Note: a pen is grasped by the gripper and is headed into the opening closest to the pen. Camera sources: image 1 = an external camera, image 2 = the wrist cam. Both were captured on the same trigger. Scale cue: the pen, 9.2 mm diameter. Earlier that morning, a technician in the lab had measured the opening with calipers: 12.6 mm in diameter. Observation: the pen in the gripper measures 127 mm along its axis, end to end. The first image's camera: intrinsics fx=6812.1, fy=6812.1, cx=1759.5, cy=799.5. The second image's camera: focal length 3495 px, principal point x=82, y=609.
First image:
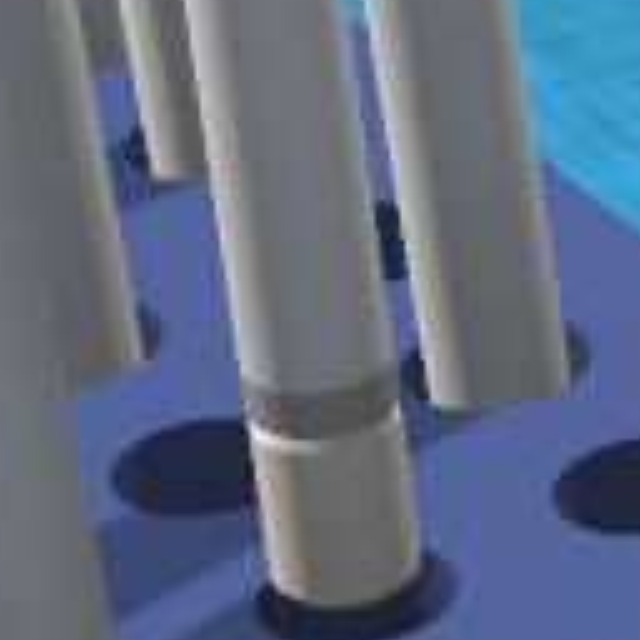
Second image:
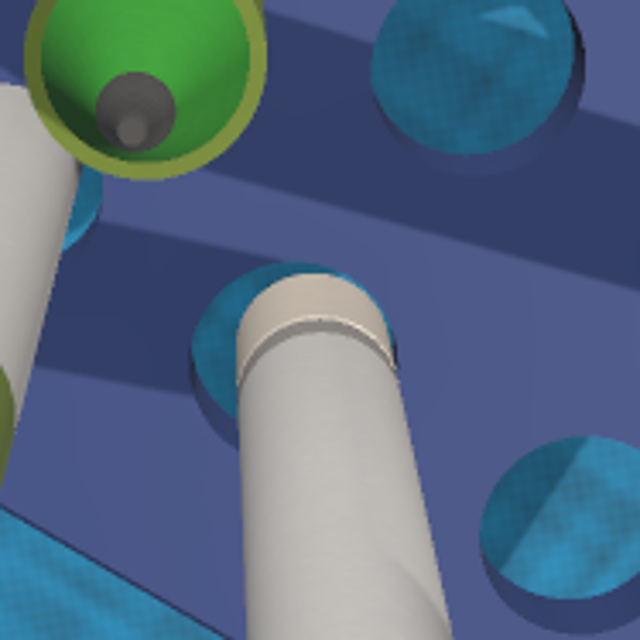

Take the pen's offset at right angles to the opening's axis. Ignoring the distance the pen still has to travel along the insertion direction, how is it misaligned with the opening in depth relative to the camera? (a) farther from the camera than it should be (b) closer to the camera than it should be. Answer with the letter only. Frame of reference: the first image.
a
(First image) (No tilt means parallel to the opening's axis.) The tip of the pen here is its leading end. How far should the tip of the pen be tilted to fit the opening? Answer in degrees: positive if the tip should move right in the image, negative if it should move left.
+1.6°
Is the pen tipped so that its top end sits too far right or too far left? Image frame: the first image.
right
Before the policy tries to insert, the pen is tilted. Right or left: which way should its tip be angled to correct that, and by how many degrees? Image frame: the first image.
Right, 1.6 degrees
